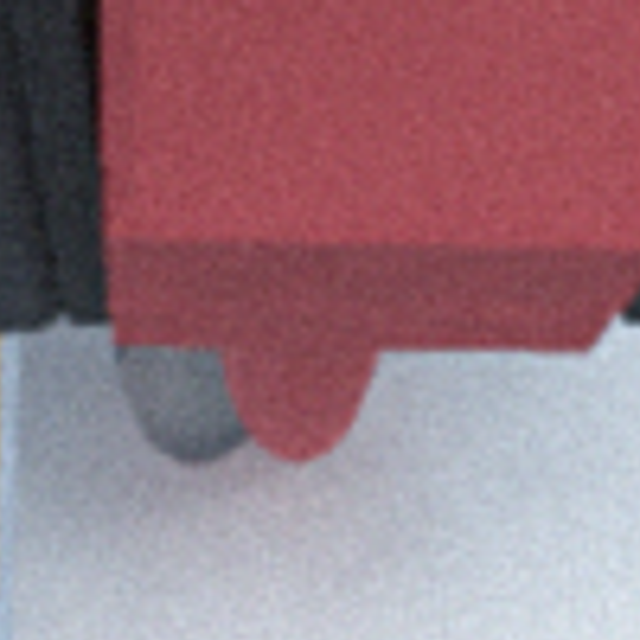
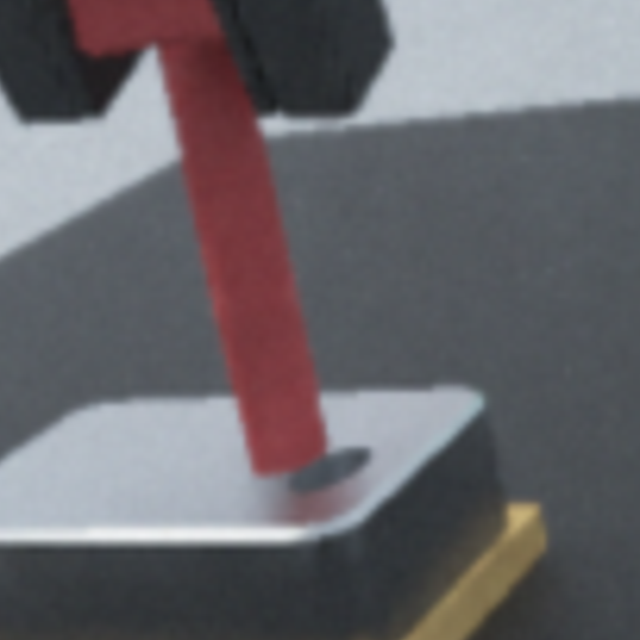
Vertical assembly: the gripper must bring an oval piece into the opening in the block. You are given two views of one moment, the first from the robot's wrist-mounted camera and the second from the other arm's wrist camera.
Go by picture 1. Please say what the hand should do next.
Tilt the oval piece's top 4° toward the top of the picture, pivoting on its tip. Roll it 3° clockwise, as seen from its top. Shift the oval piece 5.1 mm to the left. Then push it straight in.
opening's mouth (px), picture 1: (197, 333)
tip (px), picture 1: (296, 334)
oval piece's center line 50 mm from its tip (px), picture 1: (350, 103)
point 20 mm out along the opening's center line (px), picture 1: (203, 229)
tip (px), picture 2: (290, 457)
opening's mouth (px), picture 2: (331, 469)
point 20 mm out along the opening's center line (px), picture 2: (290, 307)
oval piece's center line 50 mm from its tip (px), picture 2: (196, 31)
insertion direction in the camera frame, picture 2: [0.19, 0.91, 0.36]
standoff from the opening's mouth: 1.6 mm
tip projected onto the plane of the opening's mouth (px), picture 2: (294, 469)
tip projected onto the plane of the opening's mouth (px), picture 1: (295, 341)
